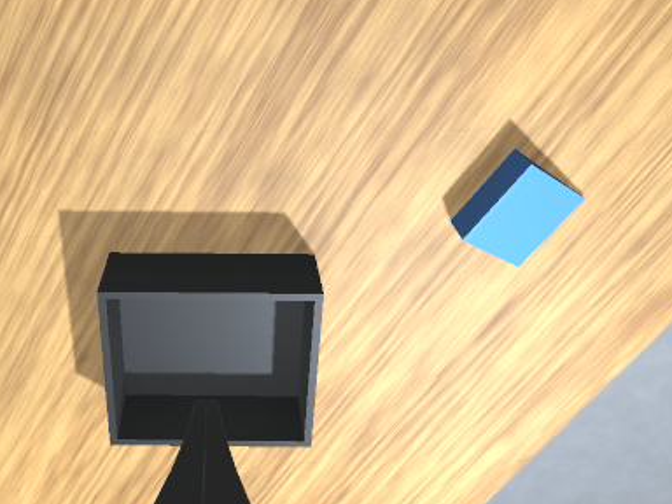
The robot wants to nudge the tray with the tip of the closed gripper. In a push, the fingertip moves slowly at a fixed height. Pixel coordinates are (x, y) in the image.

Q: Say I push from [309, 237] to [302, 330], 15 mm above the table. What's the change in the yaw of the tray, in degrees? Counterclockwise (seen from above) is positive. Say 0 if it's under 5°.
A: -24
